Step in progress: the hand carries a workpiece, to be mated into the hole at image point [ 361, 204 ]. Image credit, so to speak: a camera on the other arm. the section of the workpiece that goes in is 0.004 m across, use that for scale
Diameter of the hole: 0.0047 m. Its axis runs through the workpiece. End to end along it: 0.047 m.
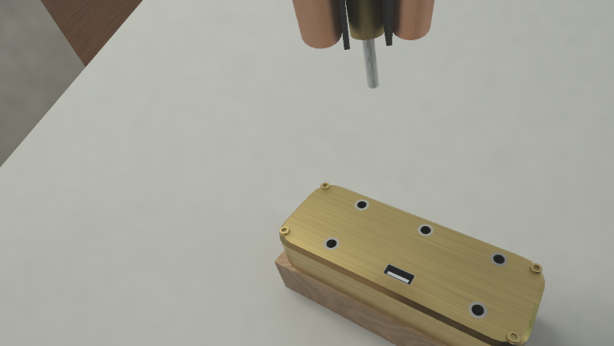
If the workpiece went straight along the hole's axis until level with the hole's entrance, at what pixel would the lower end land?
(380, 209)
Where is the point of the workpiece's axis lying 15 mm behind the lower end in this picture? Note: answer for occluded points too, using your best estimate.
(368, 42)
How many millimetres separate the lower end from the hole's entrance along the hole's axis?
64 mm
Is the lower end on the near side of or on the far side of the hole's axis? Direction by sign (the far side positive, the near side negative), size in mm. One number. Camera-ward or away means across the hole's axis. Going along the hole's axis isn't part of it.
-4
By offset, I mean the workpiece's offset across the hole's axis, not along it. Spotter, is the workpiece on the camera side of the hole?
Yes
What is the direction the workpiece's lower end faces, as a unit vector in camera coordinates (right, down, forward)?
[0.09, 0.68, 0.73]
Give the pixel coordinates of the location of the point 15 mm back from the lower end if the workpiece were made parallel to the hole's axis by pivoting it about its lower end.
(371, 43)
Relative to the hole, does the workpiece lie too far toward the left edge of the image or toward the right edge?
It lies too far toward the right edge.
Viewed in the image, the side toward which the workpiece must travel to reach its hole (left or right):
Left
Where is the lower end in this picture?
(373, 86)
